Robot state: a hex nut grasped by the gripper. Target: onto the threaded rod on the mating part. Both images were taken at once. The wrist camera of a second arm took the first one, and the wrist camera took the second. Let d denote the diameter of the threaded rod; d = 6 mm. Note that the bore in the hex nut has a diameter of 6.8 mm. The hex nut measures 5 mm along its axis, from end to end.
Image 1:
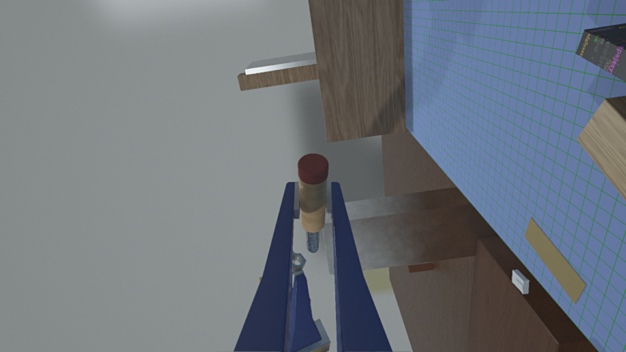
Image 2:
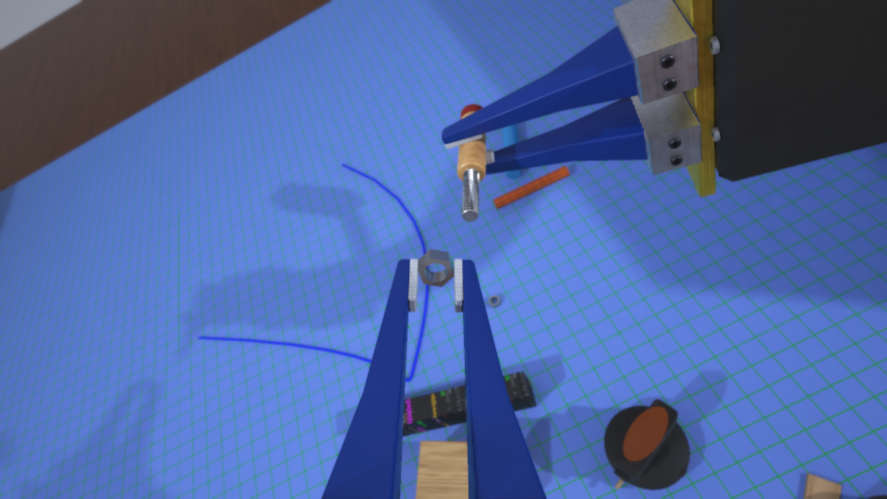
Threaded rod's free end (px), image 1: (312, 247)
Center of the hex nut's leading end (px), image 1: (296, 259)
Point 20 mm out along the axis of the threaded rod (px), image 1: (312, 267)
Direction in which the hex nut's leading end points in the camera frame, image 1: [0.25, -0.77, -0.59]
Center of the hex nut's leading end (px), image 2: (436, 262)
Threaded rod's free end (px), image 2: (469, 216)
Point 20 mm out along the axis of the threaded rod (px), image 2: (468, 262)
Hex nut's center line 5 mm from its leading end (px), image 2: (436, 272)
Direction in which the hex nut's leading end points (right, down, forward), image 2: [-0.01, -0.55, 0.84]
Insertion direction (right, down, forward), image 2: [0.06, -0.77, 0.64]
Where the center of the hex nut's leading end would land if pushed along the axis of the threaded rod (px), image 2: (441, 204)
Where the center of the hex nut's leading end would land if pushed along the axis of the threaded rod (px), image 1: (295, 235)
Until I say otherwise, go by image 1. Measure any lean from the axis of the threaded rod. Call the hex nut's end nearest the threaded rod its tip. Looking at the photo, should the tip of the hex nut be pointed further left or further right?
It should be pointed further left.
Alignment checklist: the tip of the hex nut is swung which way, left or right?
right
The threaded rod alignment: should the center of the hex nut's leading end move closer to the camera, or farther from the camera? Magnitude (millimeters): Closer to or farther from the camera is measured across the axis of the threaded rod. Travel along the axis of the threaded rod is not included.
Closer, 7 mm
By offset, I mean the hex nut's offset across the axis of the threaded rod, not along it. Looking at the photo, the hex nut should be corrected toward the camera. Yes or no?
Yes
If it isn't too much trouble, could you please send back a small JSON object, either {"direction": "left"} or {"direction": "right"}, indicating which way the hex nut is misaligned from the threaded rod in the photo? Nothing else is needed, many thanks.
{"direction": "left"}
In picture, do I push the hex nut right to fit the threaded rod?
Yes
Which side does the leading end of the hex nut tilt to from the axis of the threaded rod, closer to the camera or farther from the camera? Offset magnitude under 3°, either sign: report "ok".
Farther
